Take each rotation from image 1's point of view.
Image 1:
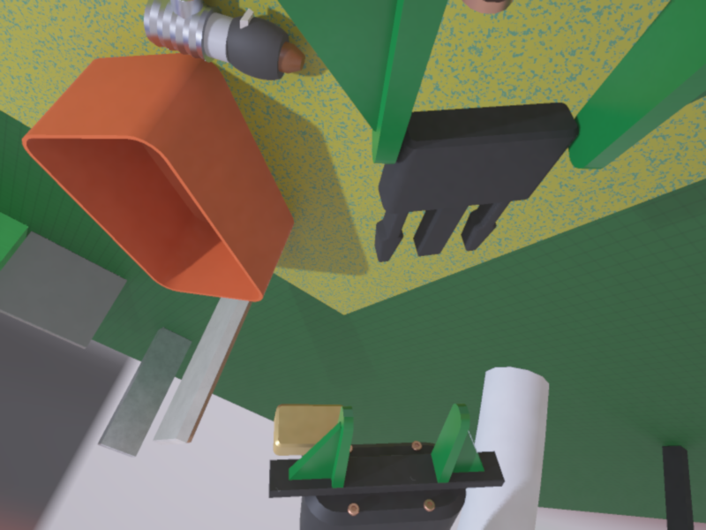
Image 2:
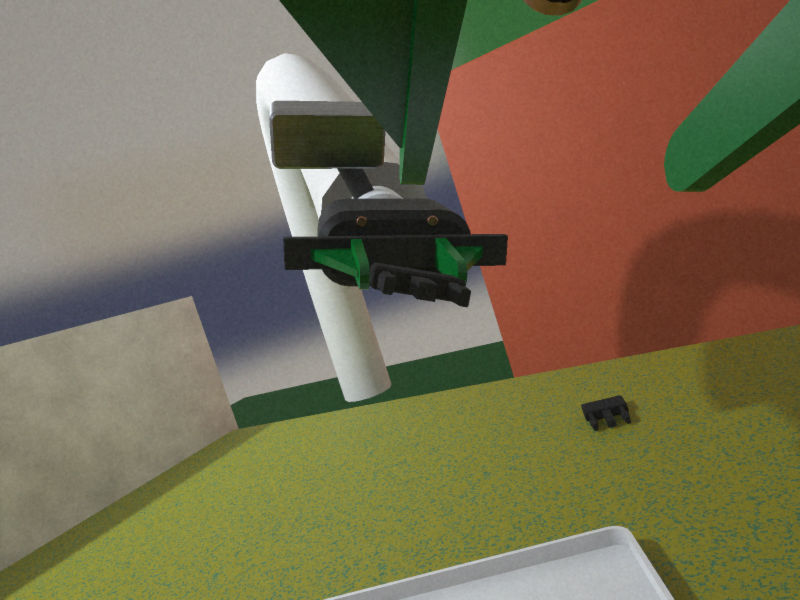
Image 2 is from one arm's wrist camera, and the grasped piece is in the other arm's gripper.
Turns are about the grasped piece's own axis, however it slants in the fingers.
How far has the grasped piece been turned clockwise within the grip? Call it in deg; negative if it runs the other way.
-10
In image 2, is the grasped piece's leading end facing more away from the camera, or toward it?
toward
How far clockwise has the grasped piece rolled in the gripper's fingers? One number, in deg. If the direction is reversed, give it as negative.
-10
